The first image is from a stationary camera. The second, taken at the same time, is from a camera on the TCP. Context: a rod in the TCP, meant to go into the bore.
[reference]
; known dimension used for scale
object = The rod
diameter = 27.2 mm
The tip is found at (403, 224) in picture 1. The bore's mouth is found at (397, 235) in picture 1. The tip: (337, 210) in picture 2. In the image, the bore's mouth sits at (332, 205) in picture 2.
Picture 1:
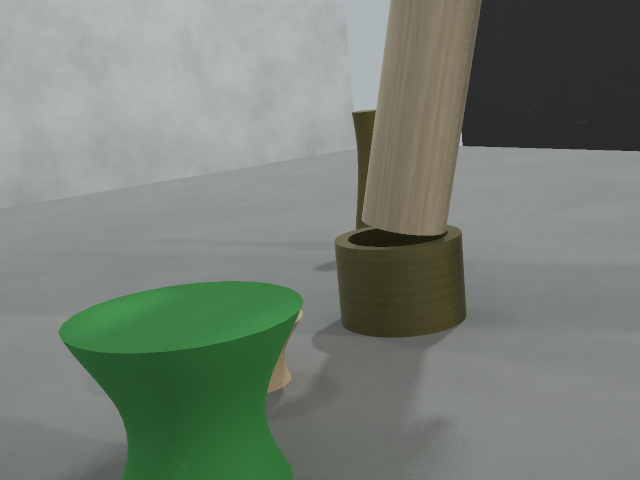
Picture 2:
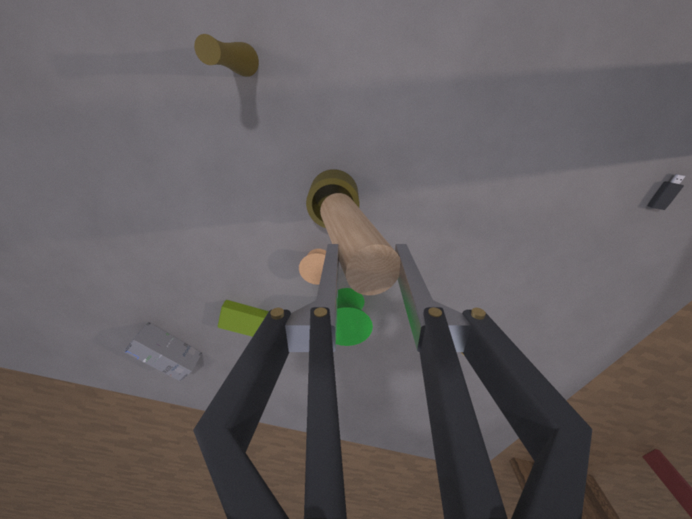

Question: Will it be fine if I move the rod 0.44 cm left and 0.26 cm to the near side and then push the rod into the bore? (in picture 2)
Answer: No. Swing the rod's back end 11° left and 5° to the far side, pivoting on its tip. Then make that move, and slide it straight in.
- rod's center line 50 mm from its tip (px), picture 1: (426, 67)
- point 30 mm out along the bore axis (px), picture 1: (390, 144)
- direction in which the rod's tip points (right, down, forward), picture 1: [-0.12, 0.96, 0.24]
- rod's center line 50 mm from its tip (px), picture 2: (351, 233)
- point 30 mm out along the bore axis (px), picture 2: (331, 220)
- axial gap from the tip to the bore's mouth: 0.44 cm
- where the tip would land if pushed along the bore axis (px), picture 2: (338, 208)
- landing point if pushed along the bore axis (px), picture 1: (404, 237)
